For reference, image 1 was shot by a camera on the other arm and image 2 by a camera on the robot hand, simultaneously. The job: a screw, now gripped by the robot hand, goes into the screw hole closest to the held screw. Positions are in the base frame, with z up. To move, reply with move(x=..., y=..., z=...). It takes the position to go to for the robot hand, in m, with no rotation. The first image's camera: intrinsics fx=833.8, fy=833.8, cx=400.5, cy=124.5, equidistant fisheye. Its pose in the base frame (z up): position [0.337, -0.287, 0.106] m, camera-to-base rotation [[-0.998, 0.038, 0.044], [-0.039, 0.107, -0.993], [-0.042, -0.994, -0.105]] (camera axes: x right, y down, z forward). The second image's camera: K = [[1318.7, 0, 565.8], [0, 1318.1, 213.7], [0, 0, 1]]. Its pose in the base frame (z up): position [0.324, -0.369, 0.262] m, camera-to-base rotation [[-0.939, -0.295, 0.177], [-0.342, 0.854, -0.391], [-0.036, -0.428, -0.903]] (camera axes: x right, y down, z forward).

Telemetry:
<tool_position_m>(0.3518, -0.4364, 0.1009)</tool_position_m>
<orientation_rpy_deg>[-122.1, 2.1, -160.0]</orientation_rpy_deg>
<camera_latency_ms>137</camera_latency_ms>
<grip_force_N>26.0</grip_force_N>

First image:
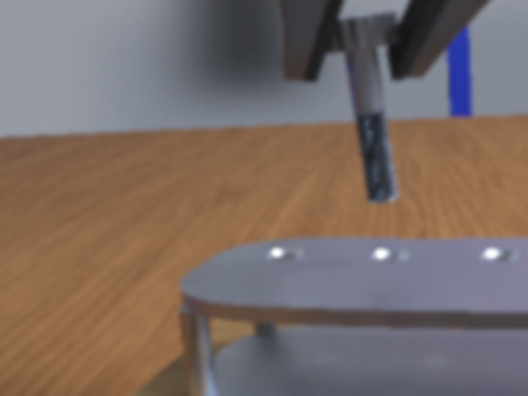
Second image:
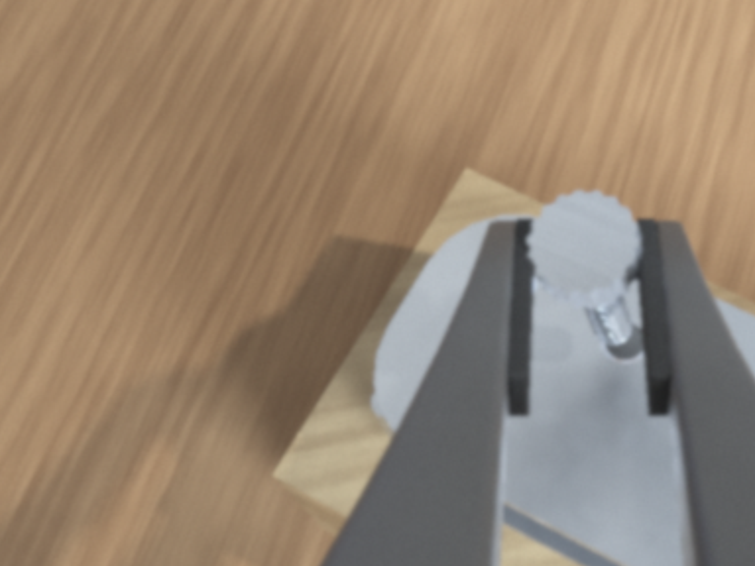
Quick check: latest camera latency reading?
137 ms

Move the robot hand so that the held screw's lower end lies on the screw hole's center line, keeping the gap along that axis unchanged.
move(x=0.3508, y=-0.4390, z=0.1009)
